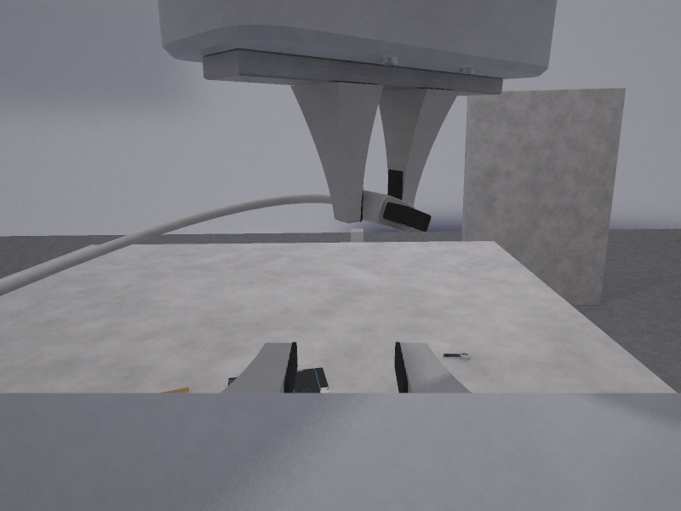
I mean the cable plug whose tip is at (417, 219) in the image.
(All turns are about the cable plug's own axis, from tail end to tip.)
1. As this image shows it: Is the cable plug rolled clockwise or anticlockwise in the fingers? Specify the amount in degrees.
clockwise, 21 degrees
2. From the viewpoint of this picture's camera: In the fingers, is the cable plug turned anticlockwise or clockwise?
clockwise
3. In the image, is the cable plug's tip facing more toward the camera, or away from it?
toward
